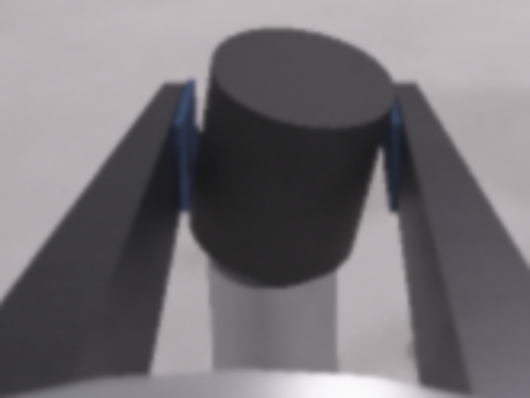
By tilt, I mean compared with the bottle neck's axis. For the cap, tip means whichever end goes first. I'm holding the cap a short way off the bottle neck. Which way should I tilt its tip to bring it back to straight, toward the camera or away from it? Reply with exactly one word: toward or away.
toward
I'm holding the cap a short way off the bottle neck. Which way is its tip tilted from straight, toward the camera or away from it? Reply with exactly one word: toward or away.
away
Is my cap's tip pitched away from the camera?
Yes.
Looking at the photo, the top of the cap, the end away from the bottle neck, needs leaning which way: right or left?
left
